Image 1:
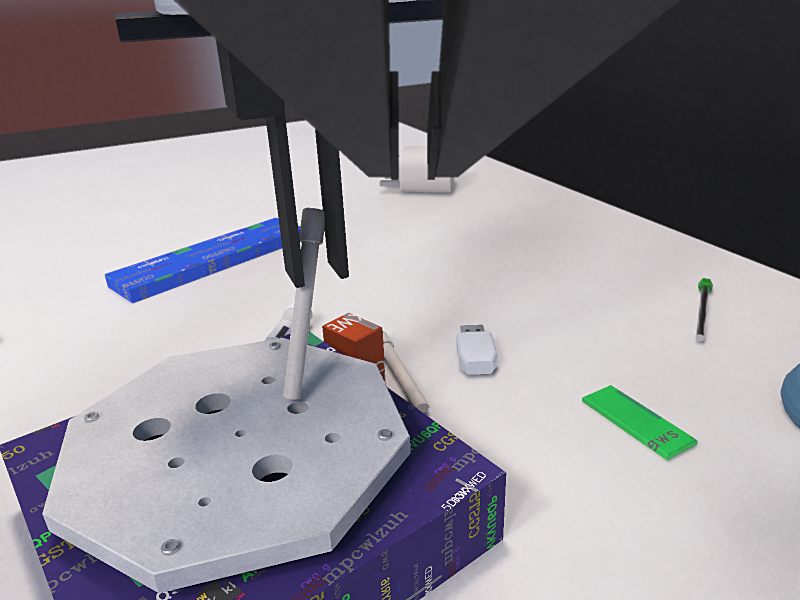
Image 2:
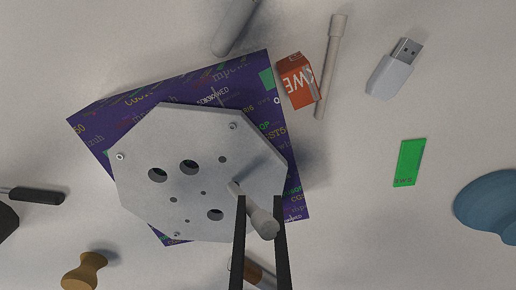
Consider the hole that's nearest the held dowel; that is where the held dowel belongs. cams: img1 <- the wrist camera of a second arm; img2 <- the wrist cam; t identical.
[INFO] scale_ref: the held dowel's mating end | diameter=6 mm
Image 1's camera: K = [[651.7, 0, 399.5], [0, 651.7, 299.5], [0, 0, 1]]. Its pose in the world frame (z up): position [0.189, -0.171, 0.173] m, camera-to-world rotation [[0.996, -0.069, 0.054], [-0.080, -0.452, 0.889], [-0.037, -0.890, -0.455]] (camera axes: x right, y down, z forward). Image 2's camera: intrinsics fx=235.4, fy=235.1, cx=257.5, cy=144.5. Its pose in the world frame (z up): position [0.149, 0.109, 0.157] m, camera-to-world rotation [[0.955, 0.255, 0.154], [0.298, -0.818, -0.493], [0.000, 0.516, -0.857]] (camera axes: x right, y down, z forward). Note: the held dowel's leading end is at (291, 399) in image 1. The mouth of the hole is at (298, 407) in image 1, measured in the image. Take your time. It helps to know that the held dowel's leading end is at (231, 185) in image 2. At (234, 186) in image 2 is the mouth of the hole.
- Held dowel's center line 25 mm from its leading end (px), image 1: (300, 325)
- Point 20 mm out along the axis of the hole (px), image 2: (231, 209)
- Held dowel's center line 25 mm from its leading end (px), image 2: (241, 197)
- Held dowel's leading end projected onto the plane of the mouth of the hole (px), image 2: (231, 183)
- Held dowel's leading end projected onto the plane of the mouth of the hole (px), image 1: (292, 404)
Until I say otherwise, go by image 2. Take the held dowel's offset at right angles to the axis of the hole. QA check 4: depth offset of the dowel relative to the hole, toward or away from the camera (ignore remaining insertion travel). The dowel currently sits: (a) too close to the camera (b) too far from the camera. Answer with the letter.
a
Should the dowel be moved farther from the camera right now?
Yes
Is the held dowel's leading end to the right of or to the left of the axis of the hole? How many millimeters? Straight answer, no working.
Left, 1.9 mm
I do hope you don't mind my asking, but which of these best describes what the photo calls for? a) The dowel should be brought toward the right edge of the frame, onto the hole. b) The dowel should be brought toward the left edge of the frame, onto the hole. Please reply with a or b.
a
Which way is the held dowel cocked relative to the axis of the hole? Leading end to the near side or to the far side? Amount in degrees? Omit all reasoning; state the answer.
Far side, 29 degrees
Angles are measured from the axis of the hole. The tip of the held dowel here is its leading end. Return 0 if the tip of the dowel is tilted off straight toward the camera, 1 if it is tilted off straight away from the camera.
1
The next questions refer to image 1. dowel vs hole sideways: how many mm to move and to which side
1.9 mm, right
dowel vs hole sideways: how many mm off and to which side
1.9 mm, left
